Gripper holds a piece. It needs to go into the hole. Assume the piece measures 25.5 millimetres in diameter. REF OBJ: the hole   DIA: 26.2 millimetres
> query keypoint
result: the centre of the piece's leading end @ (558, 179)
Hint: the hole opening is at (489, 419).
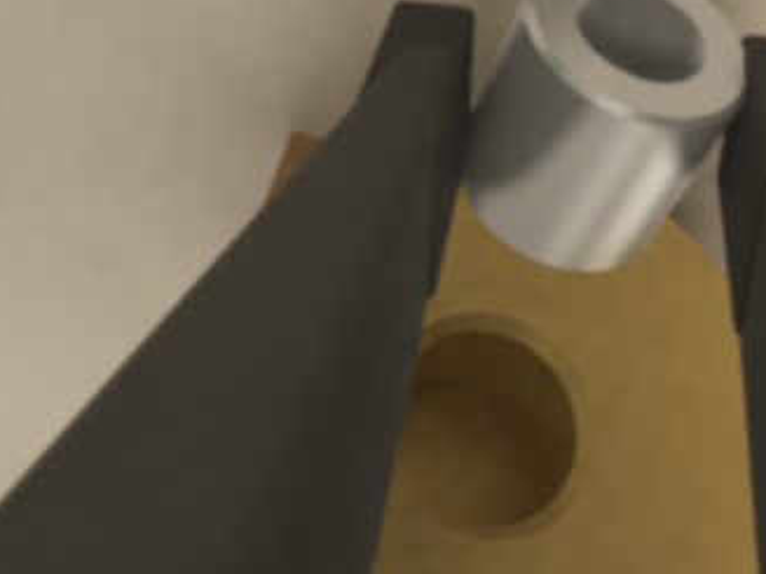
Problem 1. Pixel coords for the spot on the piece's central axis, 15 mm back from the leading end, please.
(605, 95)
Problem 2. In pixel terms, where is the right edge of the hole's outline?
(581, 427)
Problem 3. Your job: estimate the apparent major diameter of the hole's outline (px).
202
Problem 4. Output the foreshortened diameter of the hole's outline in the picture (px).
182
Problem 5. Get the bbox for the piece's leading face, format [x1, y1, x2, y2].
[456, 98, 658, 270]
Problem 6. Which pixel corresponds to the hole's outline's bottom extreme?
(489, 523)
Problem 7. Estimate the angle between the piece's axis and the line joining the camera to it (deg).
44
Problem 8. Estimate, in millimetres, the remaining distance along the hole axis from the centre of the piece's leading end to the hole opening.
37 mm
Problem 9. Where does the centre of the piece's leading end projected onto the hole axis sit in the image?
(575, 311)
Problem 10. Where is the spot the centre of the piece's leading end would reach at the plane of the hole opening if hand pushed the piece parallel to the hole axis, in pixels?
(480, 303)
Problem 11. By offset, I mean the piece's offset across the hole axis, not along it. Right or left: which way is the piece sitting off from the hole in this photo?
left
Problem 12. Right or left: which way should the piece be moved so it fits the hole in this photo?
right
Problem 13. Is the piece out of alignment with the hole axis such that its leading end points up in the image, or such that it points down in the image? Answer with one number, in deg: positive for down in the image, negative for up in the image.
10
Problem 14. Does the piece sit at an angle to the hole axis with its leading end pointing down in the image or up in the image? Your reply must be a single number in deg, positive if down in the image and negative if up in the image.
10
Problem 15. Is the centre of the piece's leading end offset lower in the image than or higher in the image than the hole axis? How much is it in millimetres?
16 mm higher
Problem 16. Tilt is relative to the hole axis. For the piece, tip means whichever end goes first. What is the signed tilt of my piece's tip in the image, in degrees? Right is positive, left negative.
-3°
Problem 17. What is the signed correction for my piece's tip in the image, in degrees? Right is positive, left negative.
3°
